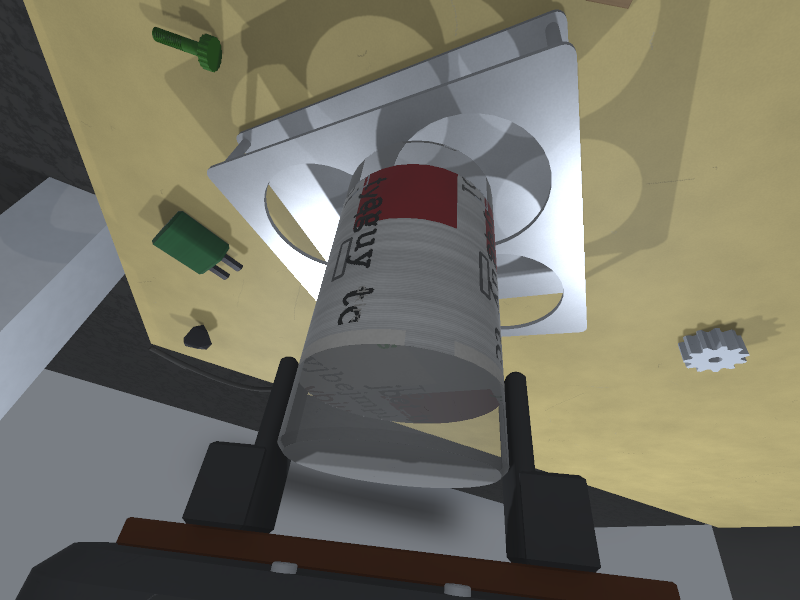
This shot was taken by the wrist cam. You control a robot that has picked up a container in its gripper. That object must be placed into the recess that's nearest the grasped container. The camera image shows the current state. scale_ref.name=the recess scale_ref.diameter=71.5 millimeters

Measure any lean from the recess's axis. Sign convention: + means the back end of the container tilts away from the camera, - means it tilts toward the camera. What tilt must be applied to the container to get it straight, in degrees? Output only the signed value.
-2
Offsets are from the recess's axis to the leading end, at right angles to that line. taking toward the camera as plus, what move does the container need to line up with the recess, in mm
+1.9 mm
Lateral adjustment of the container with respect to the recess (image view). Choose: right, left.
Right
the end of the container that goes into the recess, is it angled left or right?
left
